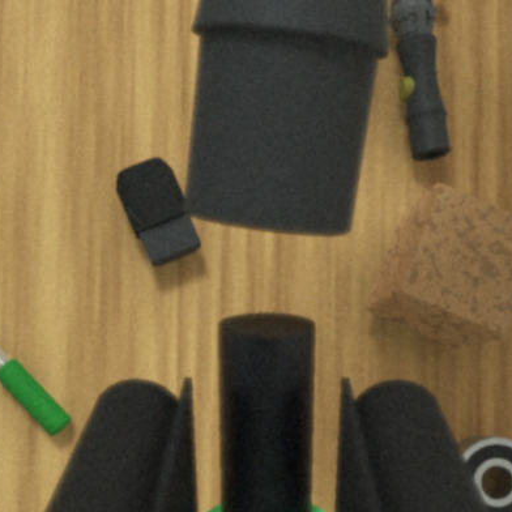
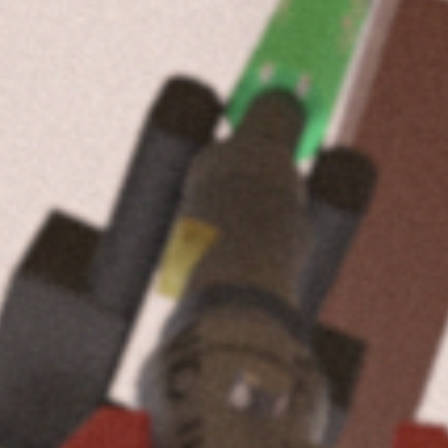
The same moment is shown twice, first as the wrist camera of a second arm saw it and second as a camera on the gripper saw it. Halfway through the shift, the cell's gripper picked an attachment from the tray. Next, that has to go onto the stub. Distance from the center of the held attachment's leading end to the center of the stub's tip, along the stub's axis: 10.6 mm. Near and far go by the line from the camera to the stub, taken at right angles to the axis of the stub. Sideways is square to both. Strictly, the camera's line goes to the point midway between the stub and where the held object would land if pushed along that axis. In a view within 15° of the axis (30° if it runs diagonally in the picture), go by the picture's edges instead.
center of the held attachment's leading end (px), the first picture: [266, 221]
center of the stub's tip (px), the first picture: [266, 324]
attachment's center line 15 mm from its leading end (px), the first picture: [287, 63]
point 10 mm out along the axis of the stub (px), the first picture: [266, 228]
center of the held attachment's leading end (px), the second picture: [245, 189]
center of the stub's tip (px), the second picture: [256, 165]
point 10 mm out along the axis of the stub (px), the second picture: [246, 187]
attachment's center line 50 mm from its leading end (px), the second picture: [235, 349]
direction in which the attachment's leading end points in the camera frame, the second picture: [-0.04, -0.55, 0.83]
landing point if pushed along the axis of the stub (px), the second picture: [256, 165]
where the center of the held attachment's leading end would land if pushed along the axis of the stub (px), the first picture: [266, 324]

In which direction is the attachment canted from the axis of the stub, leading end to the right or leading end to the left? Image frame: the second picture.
left

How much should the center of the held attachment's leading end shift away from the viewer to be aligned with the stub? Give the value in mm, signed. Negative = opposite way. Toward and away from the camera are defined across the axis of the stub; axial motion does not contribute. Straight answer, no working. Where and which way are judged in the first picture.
0
